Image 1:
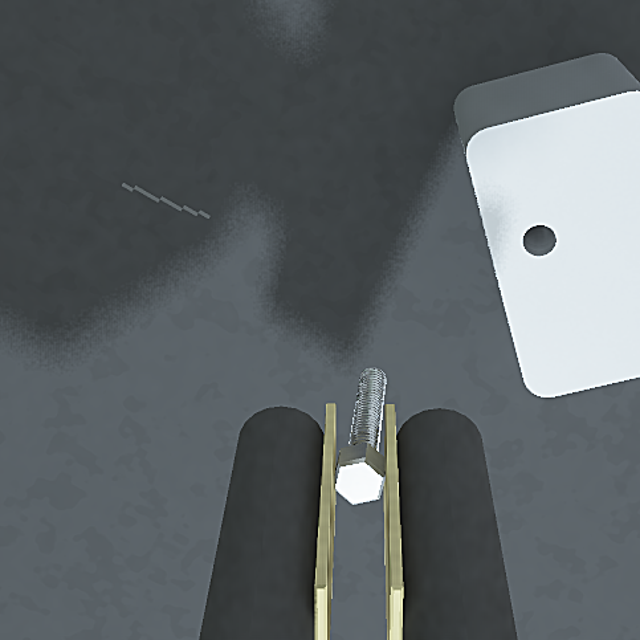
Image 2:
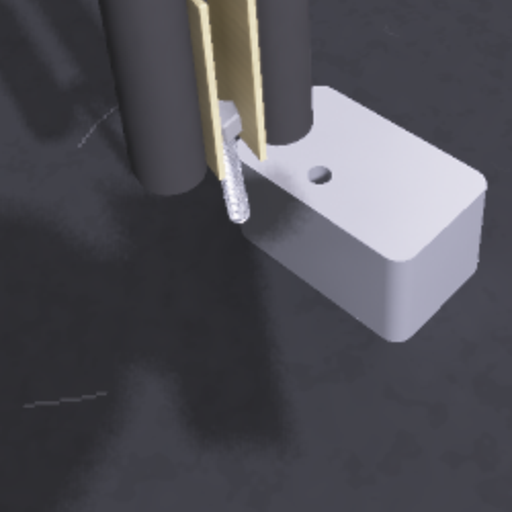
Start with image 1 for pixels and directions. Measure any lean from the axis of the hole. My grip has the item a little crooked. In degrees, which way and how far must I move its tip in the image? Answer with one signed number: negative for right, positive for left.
4°

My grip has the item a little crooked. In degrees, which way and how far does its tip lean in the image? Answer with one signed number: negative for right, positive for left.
-4°

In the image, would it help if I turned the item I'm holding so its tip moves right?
No

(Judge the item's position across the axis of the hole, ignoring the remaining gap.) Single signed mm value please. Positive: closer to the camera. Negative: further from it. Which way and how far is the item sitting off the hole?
-10

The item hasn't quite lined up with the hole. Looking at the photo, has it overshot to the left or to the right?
It has overshot to the left.

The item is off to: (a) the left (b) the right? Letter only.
a
